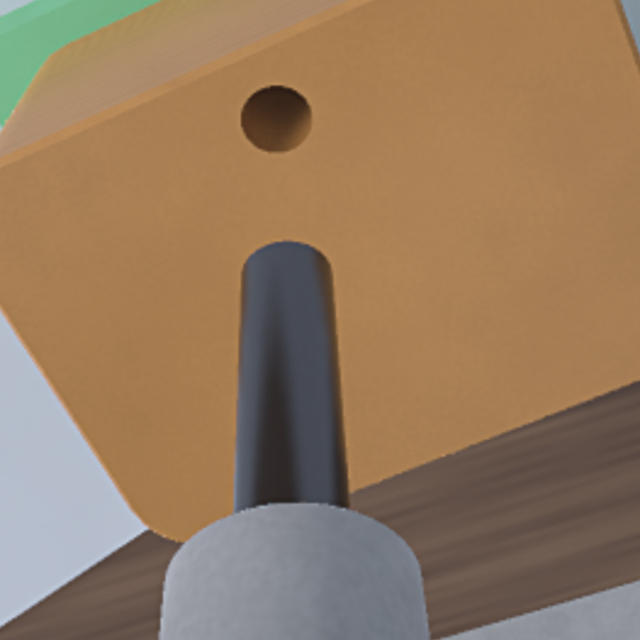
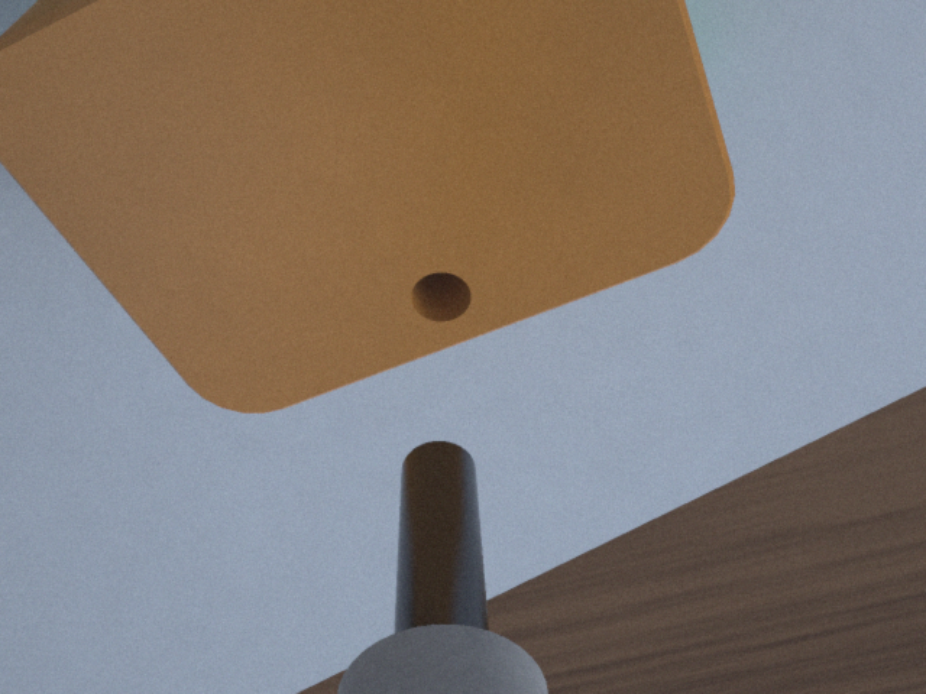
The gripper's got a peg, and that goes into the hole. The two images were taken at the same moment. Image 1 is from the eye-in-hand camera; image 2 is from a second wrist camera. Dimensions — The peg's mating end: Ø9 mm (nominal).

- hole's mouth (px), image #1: (276, 119)
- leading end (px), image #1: (287, 277)
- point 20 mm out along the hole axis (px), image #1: (276, 183)
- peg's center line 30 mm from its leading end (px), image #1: (292, 536)
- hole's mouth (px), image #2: (441, 297)
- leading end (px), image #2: (438, 472)
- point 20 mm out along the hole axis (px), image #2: (443, 380)
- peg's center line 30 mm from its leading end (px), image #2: (442, 663)
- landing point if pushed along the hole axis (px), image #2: (434, 289)
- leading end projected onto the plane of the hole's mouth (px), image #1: (284, 130)
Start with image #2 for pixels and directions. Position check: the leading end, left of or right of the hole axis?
left
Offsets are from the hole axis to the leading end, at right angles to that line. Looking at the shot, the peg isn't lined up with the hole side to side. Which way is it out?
Left
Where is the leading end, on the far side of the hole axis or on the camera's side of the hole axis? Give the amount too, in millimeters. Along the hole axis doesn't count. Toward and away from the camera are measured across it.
camera's side, 1.6 mm
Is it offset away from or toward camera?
Toward
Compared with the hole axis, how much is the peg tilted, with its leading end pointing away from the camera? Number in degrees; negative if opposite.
11
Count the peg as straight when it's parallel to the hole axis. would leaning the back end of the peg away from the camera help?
yes
